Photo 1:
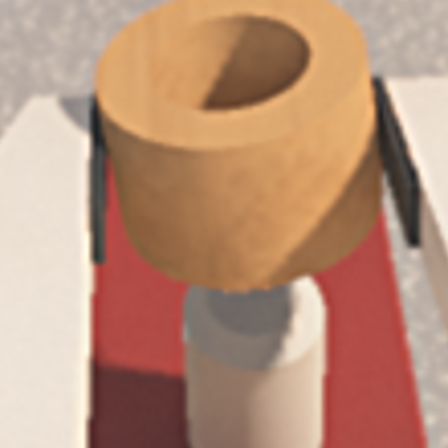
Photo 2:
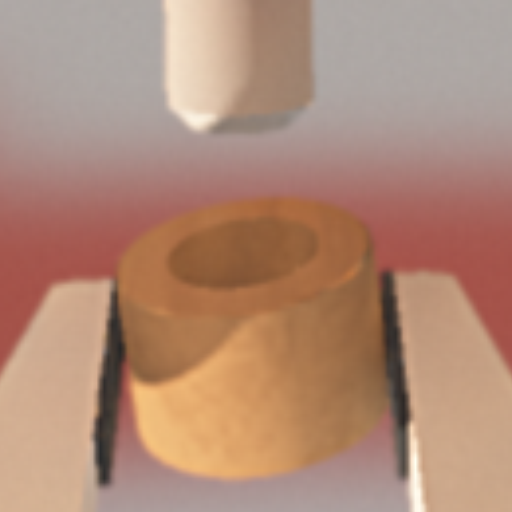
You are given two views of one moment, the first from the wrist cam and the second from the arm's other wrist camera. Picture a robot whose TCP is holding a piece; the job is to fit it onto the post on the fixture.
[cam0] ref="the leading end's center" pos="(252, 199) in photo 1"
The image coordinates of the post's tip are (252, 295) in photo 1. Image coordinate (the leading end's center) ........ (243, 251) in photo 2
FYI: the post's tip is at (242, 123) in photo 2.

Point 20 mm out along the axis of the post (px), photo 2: (247, 358)
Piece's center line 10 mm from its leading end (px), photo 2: (258, 359)
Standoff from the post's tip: 11.1 mm
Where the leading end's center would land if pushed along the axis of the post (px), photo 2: (240, 121)
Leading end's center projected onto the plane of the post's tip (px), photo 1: (254, 287)
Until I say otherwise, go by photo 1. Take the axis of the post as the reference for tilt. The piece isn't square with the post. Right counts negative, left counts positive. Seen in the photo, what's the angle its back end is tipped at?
7°
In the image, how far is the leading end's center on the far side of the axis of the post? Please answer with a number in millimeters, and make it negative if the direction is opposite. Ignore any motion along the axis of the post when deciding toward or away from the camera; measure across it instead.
+0.8
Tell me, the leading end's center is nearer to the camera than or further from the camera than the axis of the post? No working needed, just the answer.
Further
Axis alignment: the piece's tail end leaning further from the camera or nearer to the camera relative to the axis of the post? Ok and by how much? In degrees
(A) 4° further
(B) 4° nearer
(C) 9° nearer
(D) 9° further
D
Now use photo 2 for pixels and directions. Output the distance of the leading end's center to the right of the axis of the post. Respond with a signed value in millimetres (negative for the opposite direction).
-0.2
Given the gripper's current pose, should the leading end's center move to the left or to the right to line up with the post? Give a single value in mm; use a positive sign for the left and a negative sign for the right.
-0.2
